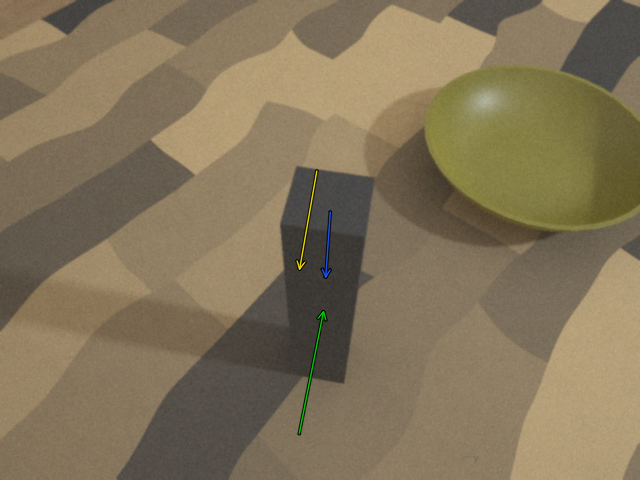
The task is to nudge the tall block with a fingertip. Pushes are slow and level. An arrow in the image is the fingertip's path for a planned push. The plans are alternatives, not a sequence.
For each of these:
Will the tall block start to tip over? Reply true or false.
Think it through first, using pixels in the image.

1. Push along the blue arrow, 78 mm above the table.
Center of mass: [325, 297]
Path: [330, 211] to [325, 277]
The push is 78 mm up, and the edge of the base is 12 mm past the center of mass.
Tipping takes table friction over about 0.2, and most tables have more.
Answer: true

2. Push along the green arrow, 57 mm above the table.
Center of mass: [325, 297]
Path: [299, 433] to [323, 311]
The push is 57 mm up, and the edge of the base is 12 mm past the center of mass.
Tipping takes table friction over about 0.2, and most tables have more.
Answer: true
